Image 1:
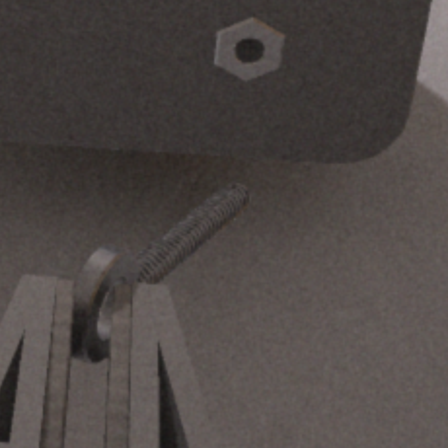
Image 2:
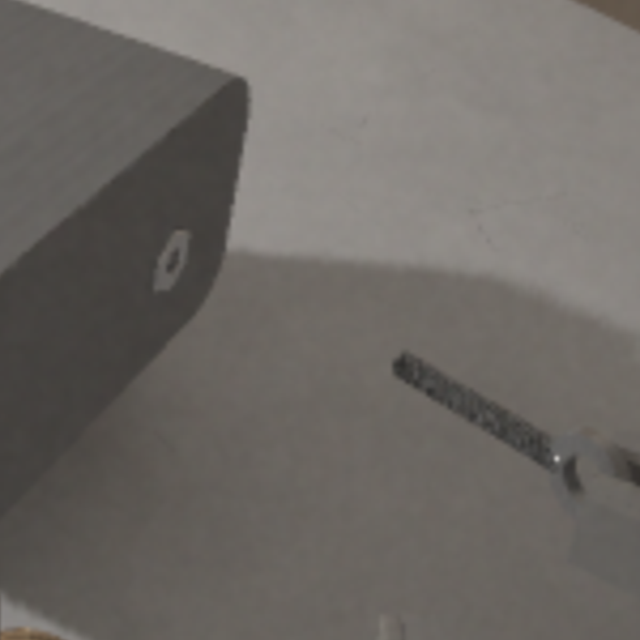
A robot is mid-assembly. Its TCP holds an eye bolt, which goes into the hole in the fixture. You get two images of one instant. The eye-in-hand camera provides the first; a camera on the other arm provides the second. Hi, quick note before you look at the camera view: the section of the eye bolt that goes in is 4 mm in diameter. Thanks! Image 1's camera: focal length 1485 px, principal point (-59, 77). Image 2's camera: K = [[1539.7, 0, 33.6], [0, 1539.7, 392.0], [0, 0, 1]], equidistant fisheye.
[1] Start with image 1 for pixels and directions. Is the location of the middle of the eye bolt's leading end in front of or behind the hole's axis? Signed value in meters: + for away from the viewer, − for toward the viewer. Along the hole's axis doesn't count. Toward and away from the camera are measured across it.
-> -0.0020
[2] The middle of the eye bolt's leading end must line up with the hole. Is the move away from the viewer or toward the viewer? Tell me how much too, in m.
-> 0.0020 m away
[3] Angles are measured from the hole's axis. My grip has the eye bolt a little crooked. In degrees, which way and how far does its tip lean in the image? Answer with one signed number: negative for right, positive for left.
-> -24°
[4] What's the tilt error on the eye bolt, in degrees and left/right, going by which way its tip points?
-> 24° right
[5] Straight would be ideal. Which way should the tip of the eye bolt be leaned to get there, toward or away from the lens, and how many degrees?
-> Toward the lens, 18°
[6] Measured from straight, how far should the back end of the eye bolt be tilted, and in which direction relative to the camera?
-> 18°, away from the camera
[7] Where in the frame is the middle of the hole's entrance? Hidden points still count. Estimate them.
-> (249, 51)
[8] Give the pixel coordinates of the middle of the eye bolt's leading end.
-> (237, 196)
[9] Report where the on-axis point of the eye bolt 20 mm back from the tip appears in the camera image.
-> (165, 254)
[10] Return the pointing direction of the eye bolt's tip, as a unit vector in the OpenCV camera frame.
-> [0.56, -0.26, 0.79]
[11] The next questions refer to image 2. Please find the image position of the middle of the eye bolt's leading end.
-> (401, 363)
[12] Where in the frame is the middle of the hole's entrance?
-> (173, 262)
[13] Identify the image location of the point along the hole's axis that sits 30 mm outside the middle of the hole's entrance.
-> (361, 340)
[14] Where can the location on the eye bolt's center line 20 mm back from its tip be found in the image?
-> (505, 426)
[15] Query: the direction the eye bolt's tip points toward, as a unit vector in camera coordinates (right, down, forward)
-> [-0.51, -0.41, 0.75]
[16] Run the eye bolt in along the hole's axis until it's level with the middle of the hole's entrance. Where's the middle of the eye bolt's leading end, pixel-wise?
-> (164, 264)
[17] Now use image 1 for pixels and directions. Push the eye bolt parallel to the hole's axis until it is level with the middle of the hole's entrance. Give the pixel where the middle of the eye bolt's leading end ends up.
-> (227, 41)
